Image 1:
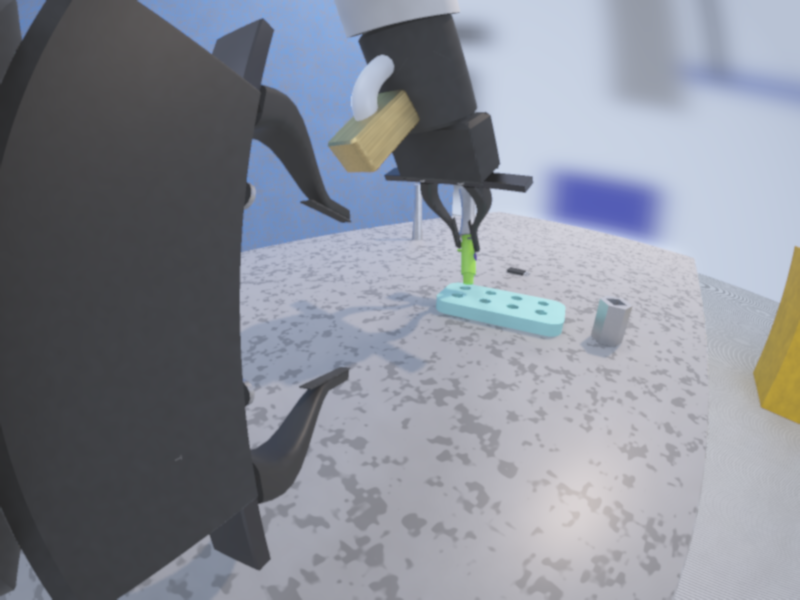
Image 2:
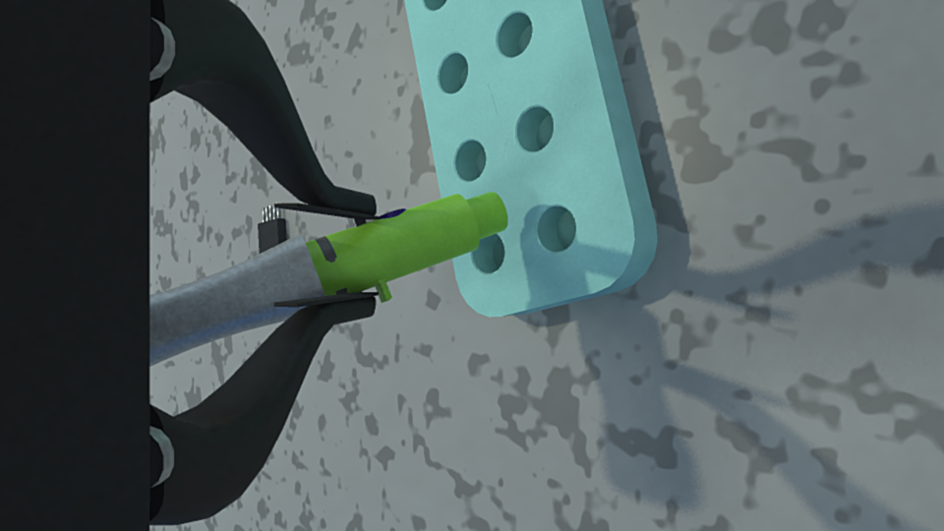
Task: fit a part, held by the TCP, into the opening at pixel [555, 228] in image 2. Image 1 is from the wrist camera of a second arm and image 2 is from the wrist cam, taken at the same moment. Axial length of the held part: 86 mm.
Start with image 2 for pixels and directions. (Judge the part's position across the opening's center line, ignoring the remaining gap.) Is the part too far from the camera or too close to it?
Too far from the camera, by 9.4 mm.
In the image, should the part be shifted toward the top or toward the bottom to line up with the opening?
Toward the bottom
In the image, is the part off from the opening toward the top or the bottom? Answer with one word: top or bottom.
top
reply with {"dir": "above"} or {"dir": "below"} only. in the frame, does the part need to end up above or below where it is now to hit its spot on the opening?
{"dir": "below"}
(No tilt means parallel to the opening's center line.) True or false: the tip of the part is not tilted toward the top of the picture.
False
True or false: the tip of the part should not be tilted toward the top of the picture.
True
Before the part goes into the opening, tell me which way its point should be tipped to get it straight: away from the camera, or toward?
Away
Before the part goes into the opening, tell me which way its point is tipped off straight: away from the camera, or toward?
Toward
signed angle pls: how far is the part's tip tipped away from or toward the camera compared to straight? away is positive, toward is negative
-24°
